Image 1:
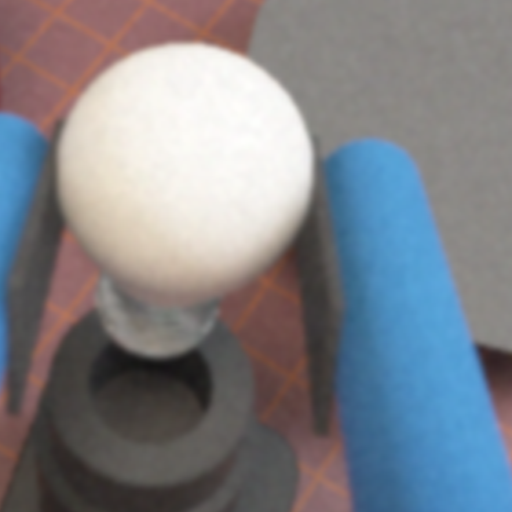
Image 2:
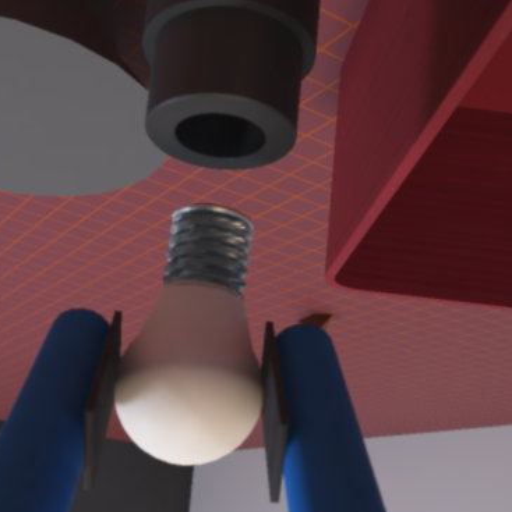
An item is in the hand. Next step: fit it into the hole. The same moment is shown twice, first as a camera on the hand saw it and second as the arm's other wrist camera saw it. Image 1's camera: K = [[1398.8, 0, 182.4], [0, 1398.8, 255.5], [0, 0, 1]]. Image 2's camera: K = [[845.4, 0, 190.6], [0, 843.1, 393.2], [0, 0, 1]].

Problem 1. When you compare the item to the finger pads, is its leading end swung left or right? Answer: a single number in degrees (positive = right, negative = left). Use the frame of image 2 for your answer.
+4
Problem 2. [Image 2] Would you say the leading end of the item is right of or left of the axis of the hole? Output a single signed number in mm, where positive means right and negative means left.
+0.4
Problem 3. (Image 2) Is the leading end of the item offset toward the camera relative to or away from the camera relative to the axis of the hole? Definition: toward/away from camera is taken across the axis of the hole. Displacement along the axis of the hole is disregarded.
away
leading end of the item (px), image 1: (156, 302)
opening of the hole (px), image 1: (151, 385)
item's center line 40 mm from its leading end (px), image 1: (197, 112)
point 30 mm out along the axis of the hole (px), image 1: (165, 276)
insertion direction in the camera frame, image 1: [-0.07, 0.44, 0.89]
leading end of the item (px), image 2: (213, 219)
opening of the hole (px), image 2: (220, 136)
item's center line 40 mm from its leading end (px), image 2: (179, 456)
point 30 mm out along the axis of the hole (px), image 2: (201, 313)
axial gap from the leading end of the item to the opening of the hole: 12.1 mm
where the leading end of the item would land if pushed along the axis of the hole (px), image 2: (220, 152)
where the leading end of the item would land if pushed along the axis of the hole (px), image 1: (151, 343)
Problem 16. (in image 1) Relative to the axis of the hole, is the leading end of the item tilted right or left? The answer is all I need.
left
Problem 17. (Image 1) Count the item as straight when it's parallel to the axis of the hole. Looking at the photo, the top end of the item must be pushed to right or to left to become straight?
left
